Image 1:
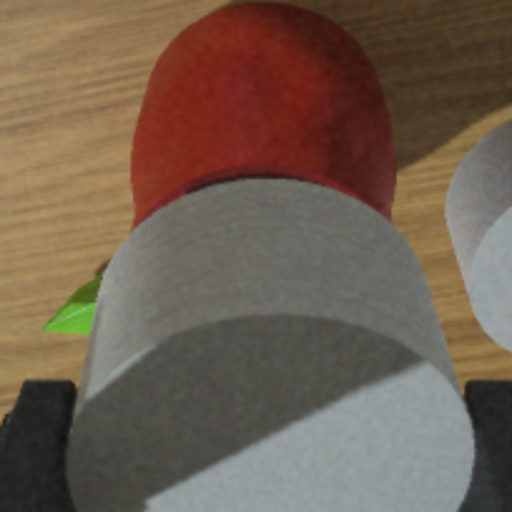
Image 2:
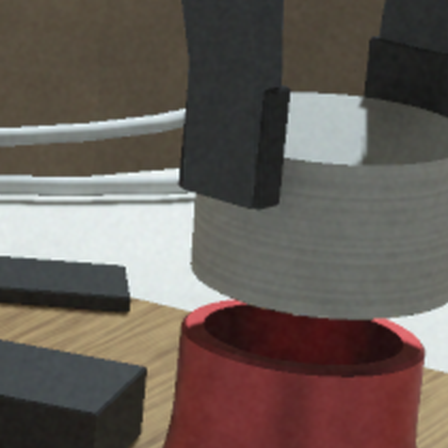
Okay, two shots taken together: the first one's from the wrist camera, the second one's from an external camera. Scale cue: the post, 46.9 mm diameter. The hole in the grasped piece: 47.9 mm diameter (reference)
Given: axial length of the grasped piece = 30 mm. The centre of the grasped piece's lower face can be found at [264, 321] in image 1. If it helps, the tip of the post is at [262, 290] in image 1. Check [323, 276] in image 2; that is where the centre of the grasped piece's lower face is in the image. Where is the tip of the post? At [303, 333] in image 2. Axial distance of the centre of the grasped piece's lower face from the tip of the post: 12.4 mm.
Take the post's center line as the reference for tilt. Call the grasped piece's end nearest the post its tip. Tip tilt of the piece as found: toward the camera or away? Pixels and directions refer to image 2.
As found, the tip is tilted 1.8° away from the camera.
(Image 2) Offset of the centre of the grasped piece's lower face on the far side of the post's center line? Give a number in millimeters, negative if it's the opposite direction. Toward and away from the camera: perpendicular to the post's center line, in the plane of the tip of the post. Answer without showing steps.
-2.4
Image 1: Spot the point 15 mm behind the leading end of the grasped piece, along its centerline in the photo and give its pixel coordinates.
[267, 391]
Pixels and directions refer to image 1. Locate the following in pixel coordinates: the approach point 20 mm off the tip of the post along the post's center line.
[261, 373]
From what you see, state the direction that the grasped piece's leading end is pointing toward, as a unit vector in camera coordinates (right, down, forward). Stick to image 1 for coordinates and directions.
[-0.04, -0.51, 0.86]
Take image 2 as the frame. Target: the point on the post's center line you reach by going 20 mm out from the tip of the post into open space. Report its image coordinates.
[313, 233]
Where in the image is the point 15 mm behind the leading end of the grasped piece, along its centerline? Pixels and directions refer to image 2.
[329, 201]
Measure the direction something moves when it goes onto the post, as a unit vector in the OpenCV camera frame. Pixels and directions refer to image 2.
[-0.06, 0.98, 0.21]
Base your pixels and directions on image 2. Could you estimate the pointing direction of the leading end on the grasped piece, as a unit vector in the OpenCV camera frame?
[-0.03, 0.97, 0.24]
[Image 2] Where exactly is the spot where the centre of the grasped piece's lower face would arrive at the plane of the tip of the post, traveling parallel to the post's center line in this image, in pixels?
[317, 338]
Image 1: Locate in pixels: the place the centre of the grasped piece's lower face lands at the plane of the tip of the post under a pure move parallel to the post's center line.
[264, 272]
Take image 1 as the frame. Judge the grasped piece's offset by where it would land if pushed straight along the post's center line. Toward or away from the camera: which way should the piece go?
Away from the camera
